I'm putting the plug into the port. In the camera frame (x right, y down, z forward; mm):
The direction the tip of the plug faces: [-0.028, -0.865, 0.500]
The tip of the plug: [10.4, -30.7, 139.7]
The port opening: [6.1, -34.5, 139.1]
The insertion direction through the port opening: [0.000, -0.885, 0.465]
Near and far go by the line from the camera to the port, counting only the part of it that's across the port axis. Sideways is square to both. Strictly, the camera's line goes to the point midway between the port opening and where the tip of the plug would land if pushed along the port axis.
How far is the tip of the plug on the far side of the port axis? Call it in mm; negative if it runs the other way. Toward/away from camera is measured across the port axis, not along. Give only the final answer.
3
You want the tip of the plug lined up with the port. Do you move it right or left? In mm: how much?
left, 4 mm
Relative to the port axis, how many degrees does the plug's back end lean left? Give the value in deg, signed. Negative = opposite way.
-2
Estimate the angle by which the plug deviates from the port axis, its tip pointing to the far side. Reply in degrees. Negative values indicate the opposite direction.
2
